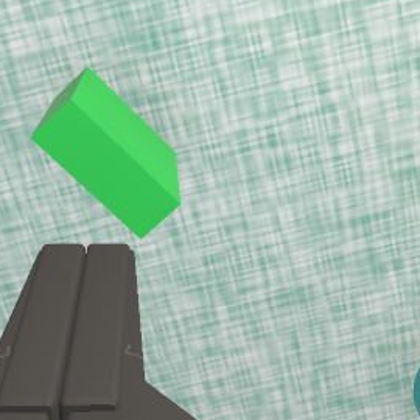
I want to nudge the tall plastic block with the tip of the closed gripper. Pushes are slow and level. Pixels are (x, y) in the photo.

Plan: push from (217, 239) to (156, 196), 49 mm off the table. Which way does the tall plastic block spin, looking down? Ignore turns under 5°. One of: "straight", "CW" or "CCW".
straight
